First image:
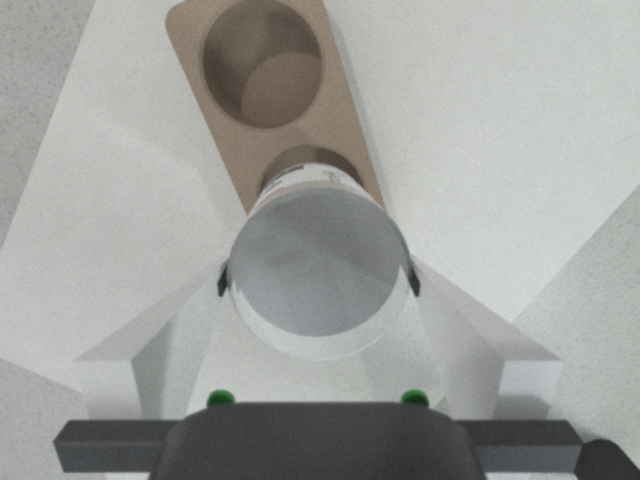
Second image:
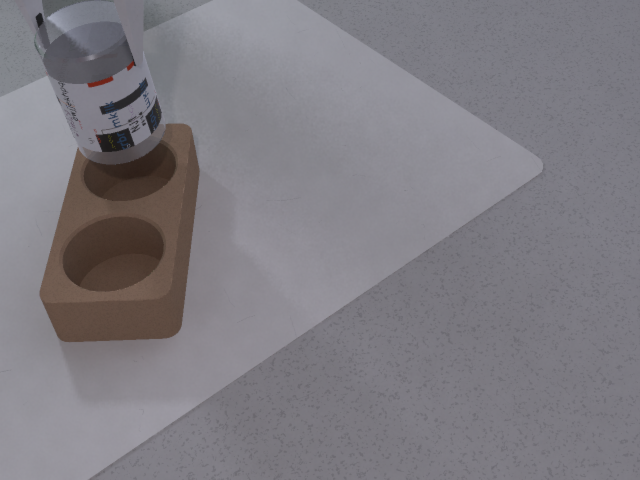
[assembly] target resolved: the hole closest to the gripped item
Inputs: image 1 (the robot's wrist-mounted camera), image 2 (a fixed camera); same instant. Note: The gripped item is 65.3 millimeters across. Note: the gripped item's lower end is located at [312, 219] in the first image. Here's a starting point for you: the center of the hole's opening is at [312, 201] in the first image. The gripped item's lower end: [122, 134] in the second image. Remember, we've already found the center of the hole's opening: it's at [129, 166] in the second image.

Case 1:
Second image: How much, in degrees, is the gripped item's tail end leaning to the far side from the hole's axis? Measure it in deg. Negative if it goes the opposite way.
-2
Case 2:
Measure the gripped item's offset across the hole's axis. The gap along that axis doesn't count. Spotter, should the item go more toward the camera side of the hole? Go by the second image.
Yes
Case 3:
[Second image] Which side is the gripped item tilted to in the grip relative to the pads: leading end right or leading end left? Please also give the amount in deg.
right, 3°
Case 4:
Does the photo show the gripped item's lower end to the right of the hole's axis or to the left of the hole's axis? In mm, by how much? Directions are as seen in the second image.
right, 1 mm
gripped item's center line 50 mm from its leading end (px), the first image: [315, 244]
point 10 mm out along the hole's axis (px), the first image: [312, 205]
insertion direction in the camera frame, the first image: [-0.01, -0.35, 0.94]
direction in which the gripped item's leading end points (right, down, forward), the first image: [-0.05, -0.28, 0.96]
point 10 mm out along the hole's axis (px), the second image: [126, 157]
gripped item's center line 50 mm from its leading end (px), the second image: [102, 81]
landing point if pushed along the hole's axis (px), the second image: [130, 164]
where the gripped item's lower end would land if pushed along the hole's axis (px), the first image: [312, 205]
